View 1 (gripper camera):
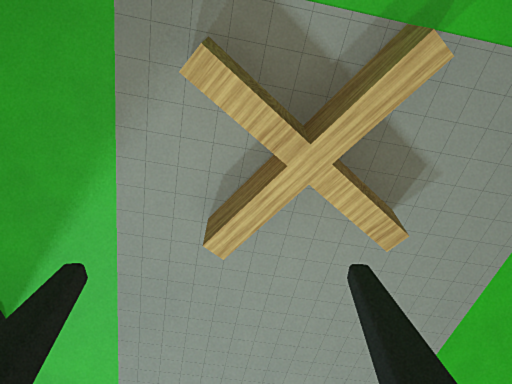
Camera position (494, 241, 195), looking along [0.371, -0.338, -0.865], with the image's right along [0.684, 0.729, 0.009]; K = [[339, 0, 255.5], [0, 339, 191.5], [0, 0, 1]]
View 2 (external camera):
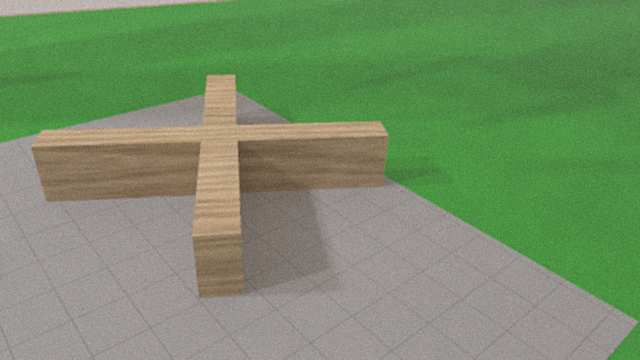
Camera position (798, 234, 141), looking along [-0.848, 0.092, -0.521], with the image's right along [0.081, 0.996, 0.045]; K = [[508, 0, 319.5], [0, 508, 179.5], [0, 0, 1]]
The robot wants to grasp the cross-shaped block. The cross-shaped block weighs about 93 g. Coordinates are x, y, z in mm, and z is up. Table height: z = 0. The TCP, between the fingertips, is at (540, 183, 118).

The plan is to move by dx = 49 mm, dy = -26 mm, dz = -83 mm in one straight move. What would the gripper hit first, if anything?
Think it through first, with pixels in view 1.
Path of the gripper's tip: (217, 271) to (260, 240)
Height above the table: 118 mm to 36 mm
Nothing is in the way.
Answer: Nothing
